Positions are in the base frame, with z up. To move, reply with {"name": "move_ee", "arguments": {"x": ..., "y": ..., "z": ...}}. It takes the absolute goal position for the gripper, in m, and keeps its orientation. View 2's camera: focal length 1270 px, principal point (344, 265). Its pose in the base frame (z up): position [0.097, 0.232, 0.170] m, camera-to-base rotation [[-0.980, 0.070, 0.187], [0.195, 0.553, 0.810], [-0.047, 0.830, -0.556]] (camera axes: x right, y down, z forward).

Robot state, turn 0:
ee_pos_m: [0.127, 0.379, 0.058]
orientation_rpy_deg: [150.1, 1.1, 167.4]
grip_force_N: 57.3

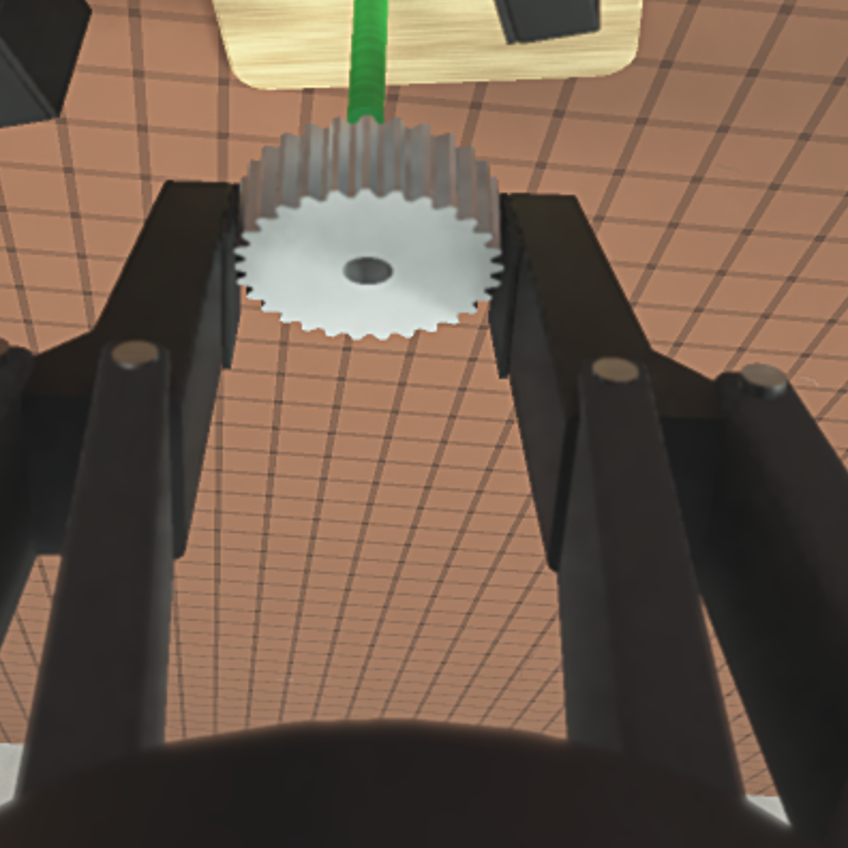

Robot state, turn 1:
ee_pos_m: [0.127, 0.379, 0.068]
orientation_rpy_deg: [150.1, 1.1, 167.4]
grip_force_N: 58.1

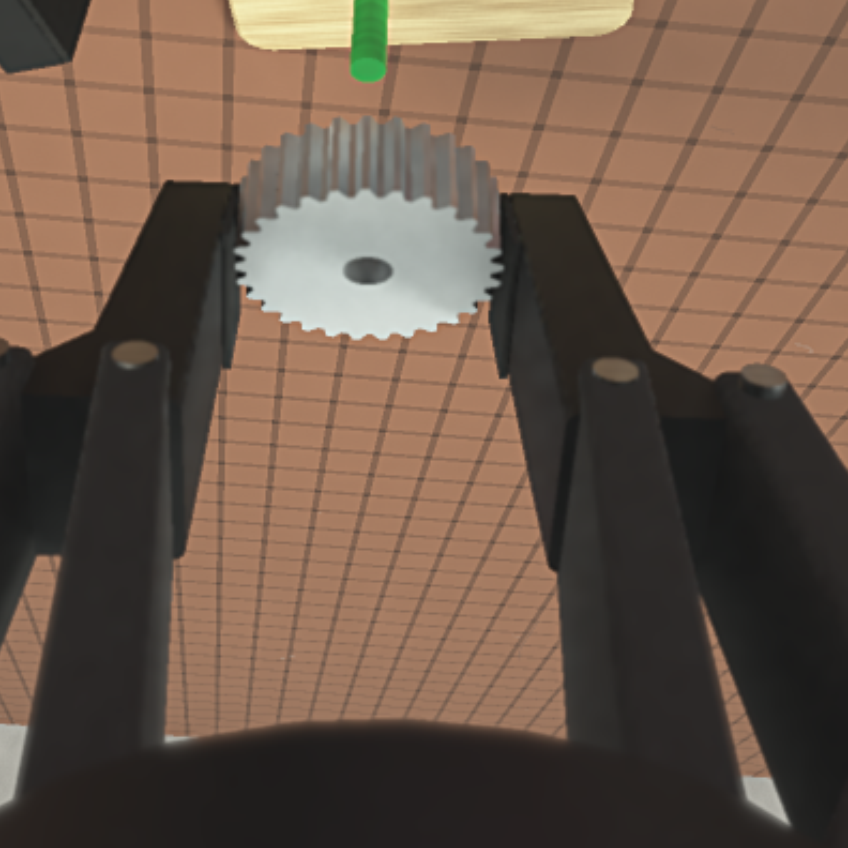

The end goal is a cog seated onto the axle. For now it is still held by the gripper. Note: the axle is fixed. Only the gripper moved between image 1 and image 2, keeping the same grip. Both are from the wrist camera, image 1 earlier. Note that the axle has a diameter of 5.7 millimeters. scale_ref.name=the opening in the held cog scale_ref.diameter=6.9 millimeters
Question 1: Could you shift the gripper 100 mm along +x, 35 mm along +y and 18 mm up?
{"name": "move_ee", "arguments": {"x": 0.227, "y": 0.414, "z": 0.086}}
